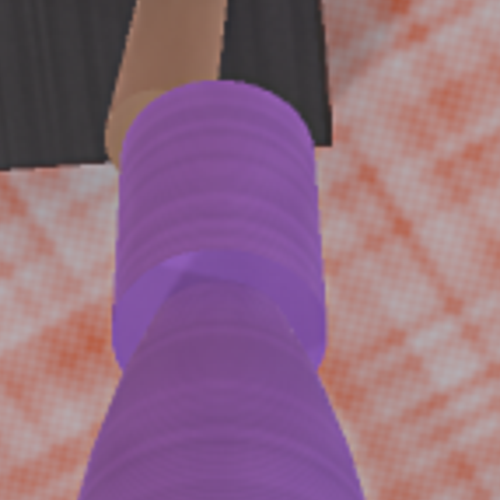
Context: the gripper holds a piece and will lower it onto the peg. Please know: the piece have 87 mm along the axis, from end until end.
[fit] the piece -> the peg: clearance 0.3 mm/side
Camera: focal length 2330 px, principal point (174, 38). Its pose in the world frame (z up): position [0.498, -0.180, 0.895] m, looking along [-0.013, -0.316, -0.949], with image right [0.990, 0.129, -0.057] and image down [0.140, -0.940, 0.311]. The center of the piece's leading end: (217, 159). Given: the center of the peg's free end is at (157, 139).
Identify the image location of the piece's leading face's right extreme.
(313, 169)
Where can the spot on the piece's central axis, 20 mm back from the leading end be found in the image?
(219, 319)
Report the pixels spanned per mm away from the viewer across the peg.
11.5
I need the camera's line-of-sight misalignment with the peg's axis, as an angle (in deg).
21
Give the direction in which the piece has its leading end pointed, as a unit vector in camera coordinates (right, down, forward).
[0.01, -0.52, 0.85]
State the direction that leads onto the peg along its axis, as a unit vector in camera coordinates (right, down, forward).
[0.06, -0.31, 0.95]
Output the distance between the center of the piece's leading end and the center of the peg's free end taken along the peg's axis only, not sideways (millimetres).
6.8
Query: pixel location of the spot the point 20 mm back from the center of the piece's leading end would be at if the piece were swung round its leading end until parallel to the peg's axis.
(206, 262)
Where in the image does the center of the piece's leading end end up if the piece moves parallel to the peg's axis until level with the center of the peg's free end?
(221, 129)
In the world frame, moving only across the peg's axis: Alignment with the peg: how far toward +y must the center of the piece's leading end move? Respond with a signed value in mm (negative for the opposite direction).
-1.6
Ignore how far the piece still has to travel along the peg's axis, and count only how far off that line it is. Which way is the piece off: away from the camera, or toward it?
toward
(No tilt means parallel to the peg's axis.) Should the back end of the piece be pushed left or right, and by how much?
Left, 4°
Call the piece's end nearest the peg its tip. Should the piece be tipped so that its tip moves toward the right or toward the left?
Its tip should move toward the right.
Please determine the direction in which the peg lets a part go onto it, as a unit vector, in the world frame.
[0.00, 0.00, -1.00]
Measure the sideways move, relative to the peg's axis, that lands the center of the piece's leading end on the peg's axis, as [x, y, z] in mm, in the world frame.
[-5.0, -1.6, 0.0]
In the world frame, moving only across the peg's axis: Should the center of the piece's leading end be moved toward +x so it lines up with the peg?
No
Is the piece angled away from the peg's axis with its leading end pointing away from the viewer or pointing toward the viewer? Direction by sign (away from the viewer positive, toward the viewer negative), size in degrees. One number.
-13
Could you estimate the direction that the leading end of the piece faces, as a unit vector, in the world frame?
[-0.07, 0.22, -0.97]
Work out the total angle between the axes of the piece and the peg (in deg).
13
